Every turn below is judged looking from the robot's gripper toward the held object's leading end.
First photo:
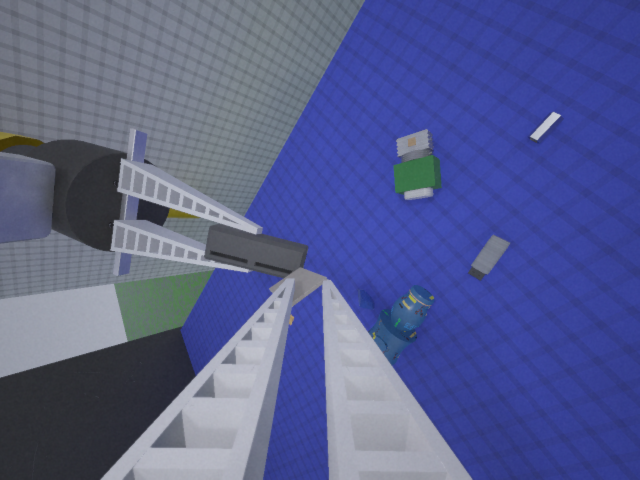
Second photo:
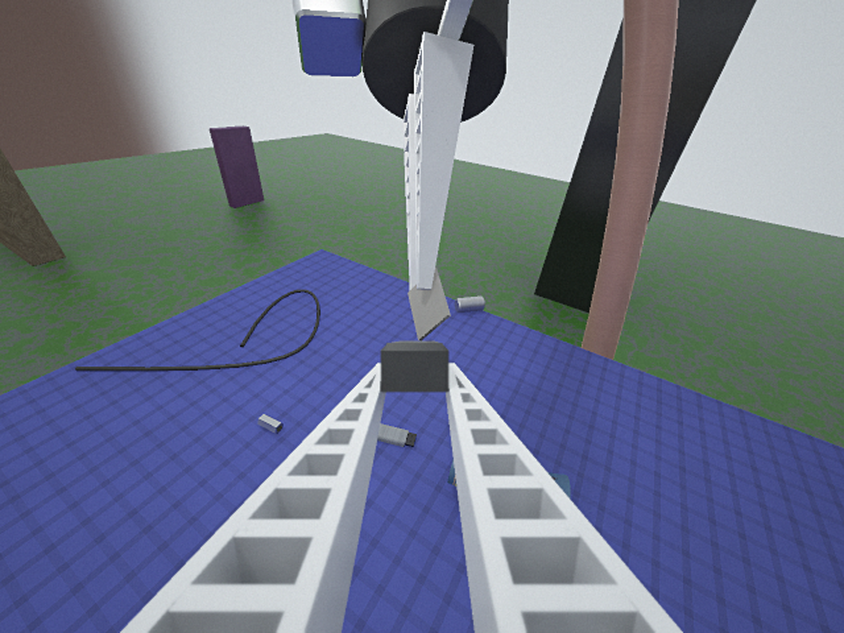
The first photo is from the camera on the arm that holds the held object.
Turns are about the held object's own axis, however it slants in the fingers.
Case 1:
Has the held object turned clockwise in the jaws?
No

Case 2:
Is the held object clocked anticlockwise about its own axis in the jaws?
Yes

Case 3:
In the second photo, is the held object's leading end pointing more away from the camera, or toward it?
Toward
